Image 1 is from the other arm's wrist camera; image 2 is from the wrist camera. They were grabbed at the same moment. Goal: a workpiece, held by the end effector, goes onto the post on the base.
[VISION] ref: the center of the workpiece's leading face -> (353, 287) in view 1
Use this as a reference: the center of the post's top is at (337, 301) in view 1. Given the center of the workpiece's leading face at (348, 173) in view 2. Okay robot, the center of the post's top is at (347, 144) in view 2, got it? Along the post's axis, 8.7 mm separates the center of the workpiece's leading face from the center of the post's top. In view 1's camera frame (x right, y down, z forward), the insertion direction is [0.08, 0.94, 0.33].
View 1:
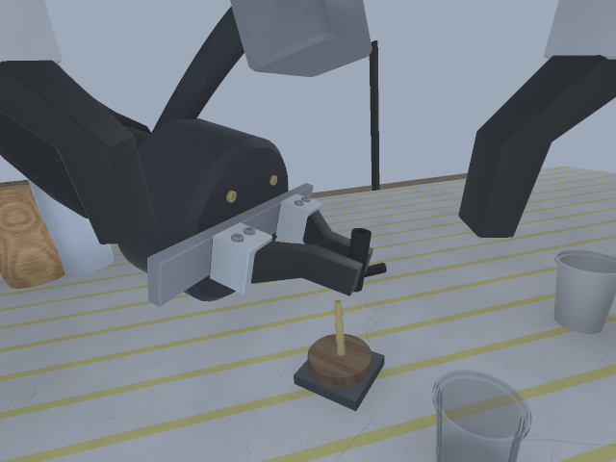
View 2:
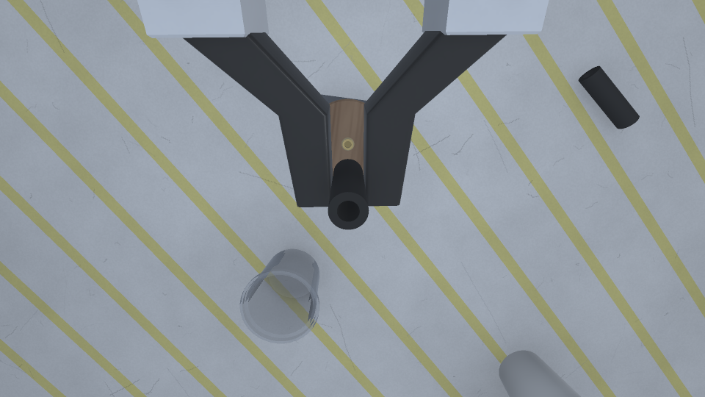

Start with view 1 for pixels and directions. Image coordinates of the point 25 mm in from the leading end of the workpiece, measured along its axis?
(360, 236)
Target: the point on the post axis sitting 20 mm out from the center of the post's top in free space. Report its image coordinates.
(335, 262)
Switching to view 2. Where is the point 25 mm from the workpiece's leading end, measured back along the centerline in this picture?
(348, 207)
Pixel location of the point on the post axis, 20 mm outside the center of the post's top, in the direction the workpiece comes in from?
(347, 146)
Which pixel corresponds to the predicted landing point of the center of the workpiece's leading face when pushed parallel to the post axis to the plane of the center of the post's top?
(348, 170)
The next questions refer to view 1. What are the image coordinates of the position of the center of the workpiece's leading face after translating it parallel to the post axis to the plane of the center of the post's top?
(353, 304)
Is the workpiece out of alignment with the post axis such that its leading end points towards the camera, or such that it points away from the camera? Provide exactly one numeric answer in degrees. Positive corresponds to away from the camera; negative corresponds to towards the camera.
+4
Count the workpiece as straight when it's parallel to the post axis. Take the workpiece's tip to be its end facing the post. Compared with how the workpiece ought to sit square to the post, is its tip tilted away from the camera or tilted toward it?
Away from the camera
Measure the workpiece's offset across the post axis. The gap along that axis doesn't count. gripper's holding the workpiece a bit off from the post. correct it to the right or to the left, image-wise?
to the left
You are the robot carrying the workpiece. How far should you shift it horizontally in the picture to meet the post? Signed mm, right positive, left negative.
-7.2 mm
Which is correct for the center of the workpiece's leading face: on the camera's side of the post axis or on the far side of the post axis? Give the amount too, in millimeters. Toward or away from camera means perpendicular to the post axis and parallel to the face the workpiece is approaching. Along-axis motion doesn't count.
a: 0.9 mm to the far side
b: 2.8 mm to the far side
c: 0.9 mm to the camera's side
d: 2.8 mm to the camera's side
d
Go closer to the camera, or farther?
Farther.
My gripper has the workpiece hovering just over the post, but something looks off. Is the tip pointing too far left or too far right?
Too far left.
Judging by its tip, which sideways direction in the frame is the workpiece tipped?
Left
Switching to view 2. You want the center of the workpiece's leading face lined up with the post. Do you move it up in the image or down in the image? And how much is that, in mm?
up, 7.7 mm
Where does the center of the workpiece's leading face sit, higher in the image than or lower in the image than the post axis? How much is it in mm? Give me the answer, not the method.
lower, 7.7 mm
